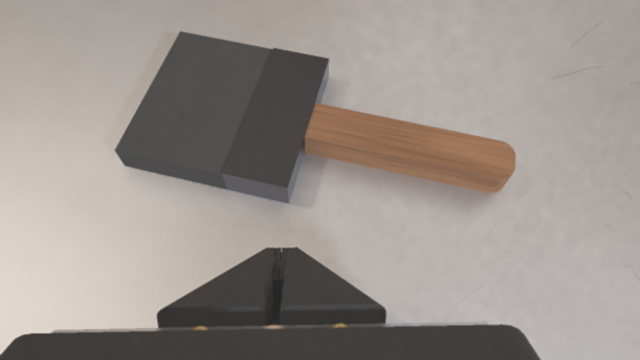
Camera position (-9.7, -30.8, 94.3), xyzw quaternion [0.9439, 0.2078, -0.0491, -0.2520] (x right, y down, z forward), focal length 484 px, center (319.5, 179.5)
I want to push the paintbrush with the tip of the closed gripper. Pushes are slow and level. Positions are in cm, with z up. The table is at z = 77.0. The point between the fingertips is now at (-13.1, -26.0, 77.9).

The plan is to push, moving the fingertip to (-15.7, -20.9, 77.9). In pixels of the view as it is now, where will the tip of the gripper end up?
(281, 135)

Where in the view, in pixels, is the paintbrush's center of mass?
(283, 121)

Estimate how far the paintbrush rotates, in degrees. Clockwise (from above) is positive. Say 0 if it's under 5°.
0
